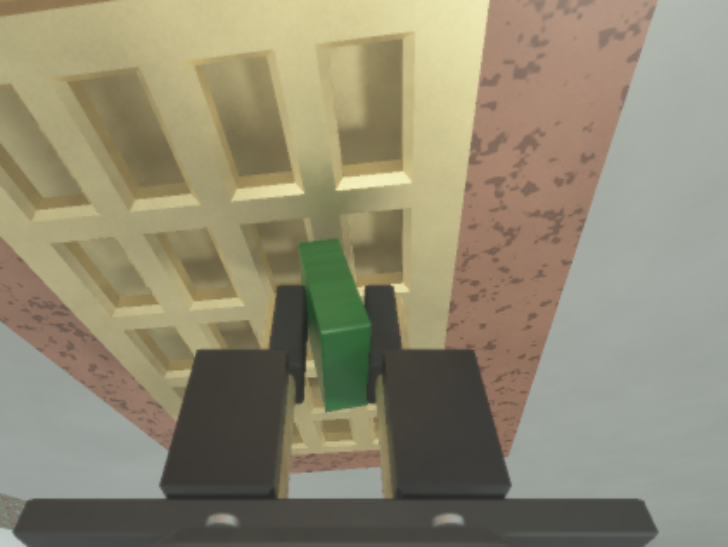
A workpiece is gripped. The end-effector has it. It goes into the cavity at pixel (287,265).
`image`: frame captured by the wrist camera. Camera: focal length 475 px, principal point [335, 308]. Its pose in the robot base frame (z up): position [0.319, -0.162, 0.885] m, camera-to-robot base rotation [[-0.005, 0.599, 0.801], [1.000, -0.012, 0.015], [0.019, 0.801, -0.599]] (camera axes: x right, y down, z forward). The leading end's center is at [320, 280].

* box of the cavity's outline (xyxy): [248, 223, 319, 299]
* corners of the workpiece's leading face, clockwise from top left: [297, 242], [337, 237], [339, 313], [304, 319]
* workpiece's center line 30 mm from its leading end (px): [342, 357]
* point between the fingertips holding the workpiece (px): [335, 305]
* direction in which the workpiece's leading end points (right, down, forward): [-0.20, -0.63, 0.75]
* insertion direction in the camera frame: [-0.02, -0.80, 0.60]
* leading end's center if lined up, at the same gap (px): [286, 284]
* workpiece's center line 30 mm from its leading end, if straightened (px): [319, 376]
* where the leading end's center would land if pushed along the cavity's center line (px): [320, 260]

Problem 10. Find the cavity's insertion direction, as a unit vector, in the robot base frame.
[0.00, 0.00, -1.00]

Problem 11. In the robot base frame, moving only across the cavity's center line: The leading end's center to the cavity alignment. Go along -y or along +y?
-y

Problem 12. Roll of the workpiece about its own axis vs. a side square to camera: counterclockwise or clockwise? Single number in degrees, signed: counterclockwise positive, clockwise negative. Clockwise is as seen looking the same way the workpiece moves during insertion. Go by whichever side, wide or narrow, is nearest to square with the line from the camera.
-10

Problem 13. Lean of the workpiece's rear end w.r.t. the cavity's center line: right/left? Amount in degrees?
right, 9 degrees

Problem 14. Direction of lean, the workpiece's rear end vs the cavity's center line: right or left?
right

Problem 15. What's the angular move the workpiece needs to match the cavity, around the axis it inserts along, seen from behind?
7 degrees counterclockwise

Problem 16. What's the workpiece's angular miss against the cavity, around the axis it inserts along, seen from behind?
7 degrees clockwise

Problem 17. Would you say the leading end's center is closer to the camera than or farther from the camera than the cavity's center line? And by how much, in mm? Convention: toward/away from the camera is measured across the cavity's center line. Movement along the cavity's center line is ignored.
closer, 2.3 mm

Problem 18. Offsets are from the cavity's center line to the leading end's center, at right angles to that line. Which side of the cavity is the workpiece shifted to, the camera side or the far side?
The camera side, 2.3 mm.

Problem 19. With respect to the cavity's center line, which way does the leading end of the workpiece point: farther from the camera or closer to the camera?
farther

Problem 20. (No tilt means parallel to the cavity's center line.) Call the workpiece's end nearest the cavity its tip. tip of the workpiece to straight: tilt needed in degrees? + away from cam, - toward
-14°

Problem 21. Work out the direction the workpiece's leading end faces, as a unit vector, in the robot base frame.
[0.22, -0.18, -0.96]
